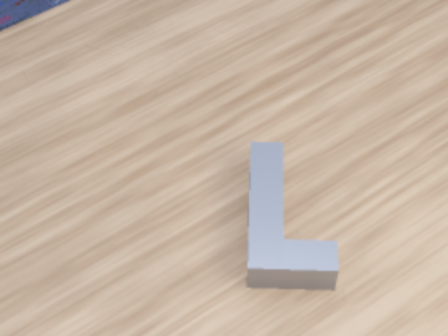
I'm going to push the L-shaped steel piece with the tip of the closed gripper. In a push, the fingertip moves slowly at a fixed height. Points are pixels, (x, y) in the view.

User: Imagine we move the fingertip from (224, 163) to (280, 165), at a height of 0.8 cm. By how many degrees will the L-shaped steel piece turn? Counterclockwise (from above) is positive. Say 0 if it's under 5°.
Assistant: -28
